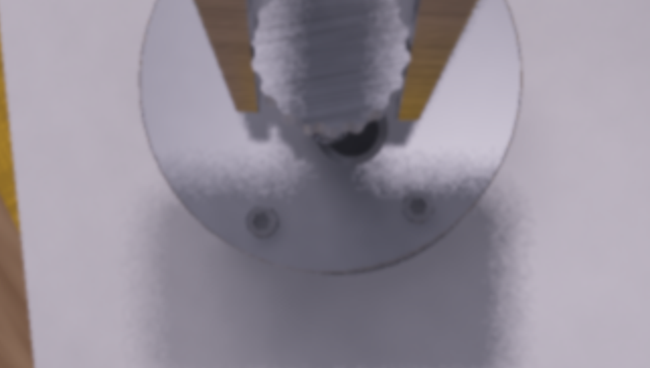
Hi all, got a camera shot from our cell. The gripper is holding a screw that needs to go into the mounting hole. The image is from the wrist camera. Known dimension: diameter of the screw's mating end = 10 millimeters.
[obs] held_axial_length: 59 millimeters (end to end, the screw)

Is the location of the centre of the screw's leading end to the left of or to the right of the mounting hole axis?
Left

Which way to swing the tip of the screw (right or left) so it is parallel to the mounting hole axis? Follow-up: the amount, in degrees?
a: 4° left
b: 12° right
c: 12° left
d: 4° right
d

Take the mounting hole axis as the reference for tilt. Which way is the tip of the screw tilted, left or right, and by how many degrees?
Left, 4 degrees

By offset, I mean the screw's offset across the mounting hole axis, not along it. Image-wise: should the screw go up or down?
Down

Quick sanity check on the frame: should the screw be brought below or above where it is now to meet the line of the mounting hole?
Below

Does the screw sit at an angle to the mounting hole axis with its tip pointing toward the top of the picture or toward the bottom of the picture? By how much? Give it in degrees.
Down, 2°

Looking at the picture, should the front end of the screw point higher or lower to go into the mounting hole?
higher

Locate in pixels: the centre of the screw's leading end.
(327, 120)

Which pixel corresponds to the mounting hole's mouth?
(351, 128)

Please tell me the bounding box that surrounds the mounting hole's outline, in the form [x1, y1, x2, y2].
[324, 101, 378, 155]

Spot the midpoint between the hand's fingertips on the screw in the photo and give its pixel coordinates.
(329, 89)

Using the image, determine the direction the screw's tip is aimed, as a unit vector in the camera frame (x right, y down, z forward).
[-0.01, -0.02, 1.00]

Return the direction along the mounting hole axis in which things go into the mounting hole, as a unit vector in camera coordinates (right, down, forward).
[0.07, -0.05, 1.00]

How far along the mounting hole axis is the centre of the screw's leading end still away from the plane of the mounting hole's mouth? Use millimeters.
Unclear when looking along the axis: about 0 to 5 mm. A side view would settle it.

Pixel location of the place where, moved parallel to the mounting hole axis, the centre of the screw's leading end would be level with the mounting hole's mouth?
(327, 121)

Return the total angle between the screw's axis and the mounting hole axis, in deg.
5°
